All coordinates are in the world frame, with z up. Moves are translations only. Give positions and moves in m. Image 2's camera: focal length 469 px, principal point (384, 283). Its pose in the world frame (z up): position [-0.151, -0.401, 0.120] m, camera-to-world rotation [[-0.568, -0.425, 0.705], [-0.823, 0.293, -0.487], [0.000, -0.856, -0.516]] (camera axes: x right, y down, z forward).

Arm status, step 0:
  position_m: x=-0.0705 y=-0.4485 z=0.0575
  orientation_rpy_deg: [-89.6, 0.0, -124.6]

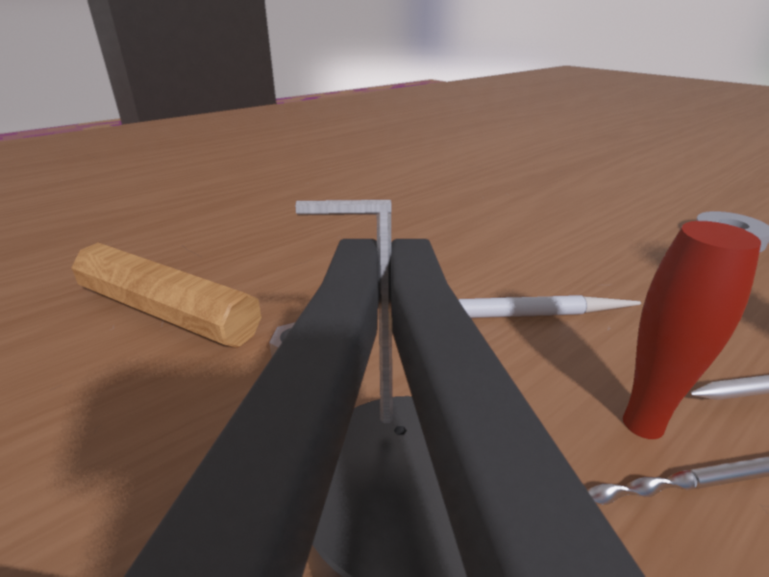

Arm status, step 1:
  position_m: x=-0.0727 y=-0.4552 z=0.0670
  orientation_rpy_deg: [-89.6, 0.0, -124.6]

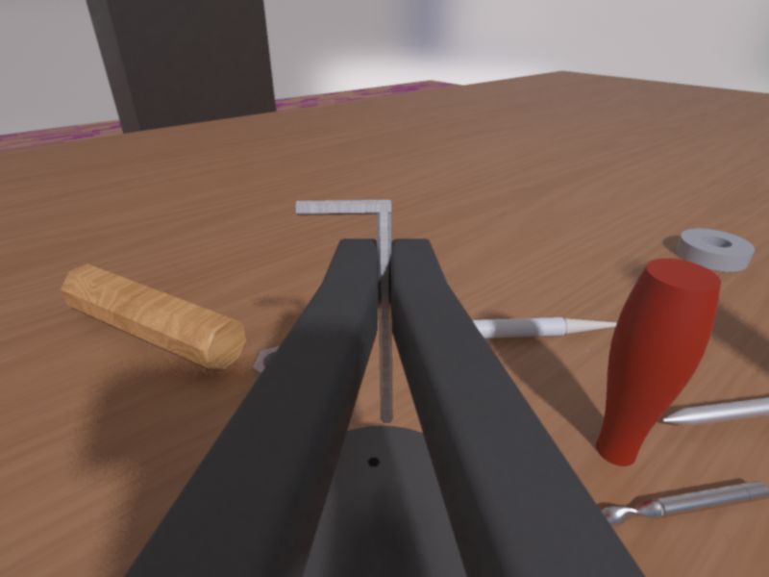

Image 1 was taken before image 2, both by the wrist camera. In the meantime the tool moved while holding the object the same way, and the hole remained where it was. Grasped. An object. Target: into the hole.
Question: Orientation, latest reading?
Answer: [-89.6, 0.0, -124.6]
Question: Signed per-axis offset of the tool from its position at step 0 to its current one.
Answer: x=-0.0022 y=-0.0067 z=0.0095
